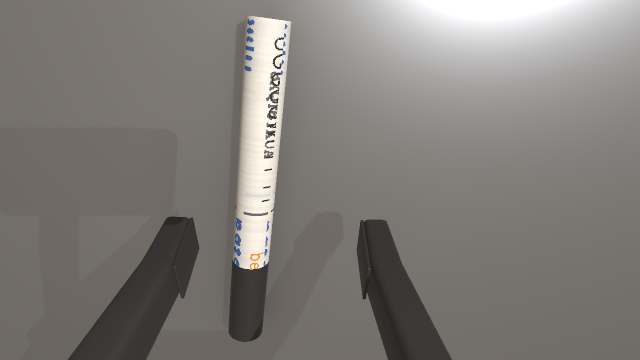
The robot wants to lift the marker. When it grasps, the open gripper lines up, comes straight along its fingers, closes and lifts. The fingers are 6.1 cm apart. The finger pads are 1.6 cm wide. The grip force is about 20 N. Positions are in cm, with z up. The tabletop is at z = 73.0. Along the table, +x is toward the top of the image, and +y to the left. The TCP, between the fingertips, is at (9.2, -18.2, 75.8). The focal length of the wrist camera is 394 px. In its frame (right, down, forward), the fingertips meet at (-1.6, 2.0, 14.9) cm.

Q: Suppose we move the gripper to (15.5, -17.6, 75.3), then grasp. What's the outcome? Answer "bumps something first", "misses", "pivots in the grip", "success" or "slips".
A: misses
